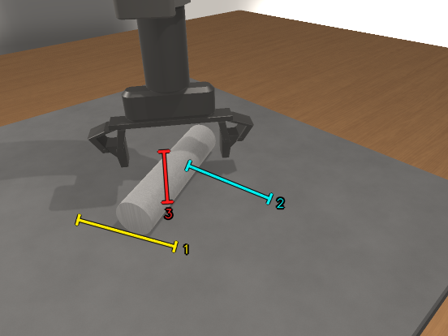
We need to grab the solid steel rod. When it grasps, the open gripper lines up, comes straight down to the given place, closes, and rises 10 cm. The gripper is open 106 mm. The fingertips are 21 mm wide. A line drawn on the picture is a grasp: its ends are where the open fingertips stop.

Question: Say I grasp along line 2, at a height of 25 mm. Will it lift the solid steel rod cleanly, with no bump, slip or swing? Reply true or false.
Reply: false
